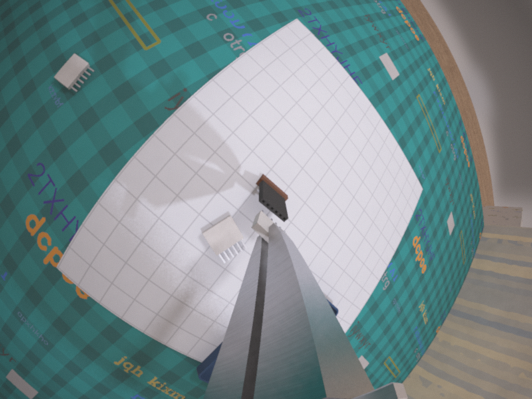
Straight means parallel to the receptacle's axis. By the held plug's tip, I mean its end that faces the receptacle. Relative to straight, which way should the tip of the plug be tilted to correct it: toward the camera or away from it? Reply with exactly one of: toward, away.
toward
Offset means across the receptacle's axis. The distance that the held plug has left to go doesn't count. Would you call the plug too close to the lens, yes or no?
No
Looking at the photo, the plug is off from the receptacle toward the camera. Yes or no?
No
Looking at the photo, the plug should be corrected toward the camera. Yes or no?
Yes
